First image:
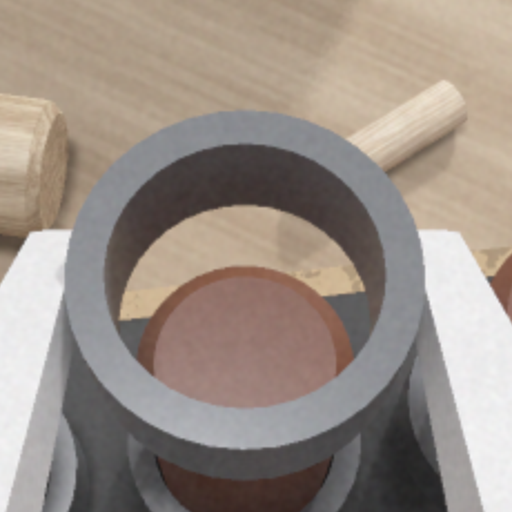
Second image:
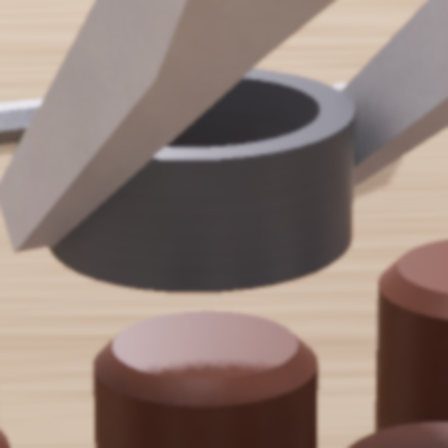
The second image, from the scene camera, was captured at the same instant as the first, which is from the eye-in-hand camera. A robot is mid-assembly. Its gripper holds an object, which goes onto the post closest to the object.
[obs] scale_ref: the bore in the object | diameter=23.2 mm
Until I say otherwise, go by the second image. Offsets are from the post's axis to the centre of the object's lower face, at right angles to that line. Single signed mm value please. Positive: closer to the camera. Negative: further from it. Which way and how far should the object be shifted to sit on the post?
0.8
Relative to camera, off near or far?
Far
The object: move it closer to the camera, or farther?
Closer
